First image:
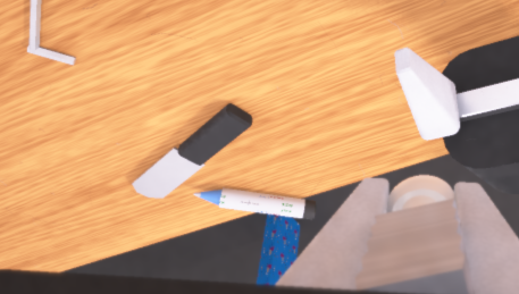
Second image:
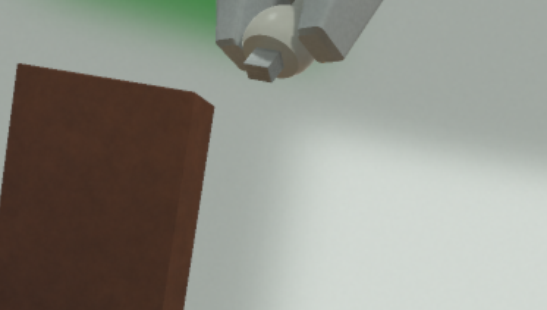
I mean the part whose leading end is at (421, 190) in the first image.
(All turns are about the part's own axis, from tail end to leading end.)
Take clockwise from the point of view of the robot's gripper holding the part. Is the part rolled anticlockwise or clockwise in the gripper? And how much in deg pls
anticlockwise, 16°
